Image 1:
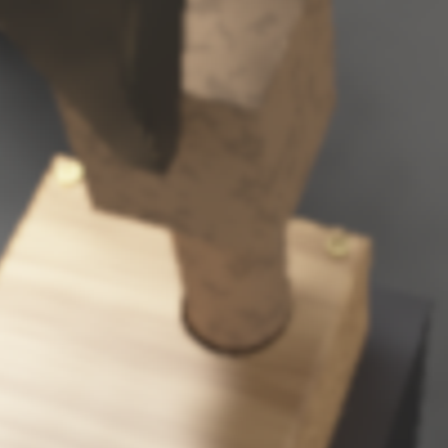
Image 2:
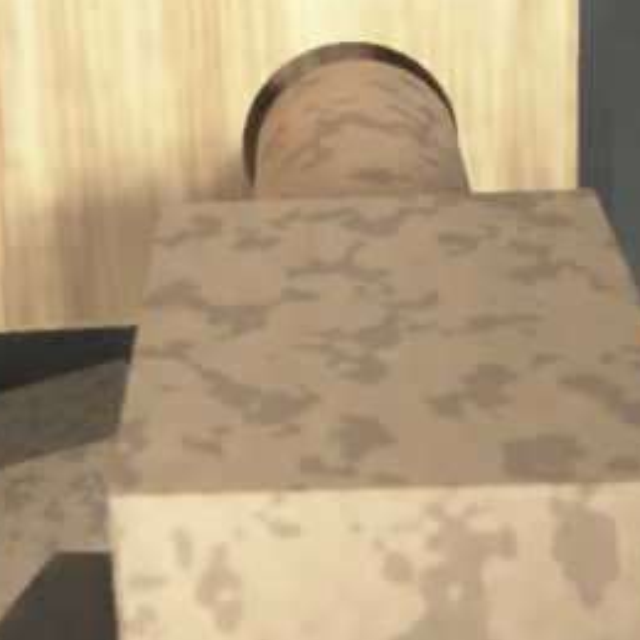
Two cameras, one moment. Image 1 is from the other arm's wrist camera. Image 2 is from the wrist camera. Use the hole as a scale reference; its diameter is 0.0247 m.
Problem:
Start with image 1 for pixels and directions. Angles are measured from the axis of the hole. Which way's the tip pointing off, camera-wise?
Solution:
Away from the camera.
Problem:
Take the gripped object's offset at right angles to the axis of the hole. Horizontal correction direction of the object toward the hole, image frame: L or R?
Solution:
L
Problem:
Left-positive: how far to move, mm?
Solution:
0.9 mm
